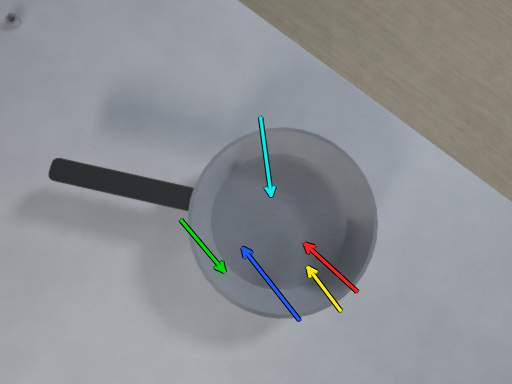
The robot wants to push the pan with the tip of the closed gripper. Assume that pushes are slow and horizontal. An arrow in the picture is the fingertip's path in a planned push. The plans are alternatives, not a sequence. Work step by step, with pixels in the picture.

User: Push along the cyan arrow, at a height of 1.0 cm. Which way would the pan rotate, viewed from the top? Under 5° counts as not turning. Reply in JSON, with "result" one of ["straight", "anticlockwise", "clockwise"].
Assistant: Center of mass: (271, 218)
Path: (260, 117) to (271, 195)
Looking along the push, its line passes 0.3 cm left of the center of mass.
That leaves almost no lever to turn it.
Answer: {"result": "straight"}

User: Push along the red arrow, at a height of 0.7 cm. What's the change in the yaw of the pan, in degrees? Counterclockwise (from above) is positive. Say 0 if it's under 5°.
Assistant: Center of mass: (271, 218)
Path: (356, 291) to (305, 244)
Looking along the push, its line passes 0.4 cm right of the center of mass.
That leaves almost no lever to turn it.
Answer: 0

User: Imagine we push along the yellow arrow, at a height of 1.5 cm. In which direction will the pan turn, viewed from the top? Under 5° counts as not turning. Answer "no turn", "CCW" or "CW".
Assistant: Center of mass: (271, 218)
Path: (340, 310) to (308, 267)
The line of the push goes through the center of mass.
That leaves almost no lever to turn it.
Answer: no turn
